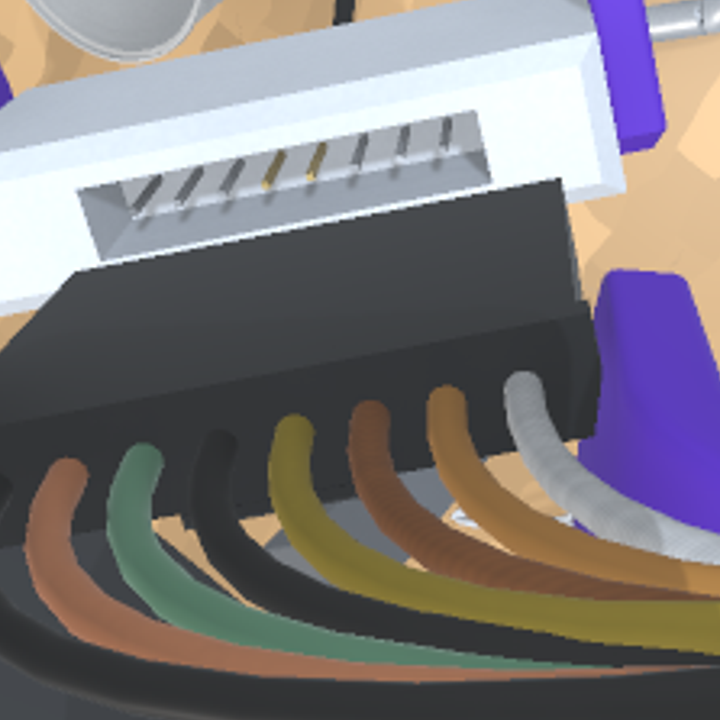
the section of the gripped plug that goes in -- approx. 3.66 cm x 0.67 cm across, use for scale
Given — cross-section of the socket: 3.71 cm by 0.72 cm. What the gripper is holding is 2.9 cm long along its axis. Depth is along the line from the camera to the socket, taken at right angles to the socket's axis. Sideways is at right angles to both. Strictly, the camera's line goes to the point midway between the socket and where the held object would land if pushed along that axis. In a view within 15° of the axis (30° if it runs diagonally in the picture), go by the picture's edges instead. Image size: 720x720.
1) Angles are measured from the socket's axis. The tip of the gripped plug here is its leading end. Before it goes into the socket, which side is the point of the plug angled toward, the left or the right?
It's angled toward the right.

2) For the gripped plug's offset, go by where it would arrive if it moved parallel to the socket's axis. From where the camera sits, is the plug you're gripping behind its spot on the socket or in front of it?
In front

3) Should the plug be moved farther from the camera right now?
Yes

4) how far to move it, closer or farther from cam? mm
farther, 4.5 mm

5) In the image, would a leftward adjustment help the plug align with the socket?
Yes

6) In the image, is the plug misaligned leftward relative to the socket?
No

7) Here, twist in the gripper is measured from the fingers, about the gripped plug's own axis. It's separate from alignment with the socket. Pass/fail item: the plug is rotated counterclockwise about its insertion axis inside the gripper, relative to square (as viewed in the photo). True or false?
True

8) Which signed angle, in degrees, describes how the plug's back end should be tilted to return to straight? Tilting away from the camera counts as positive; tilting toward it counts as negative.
+3°

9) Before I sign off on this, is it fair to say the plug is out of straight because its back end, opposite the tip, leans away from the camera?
No
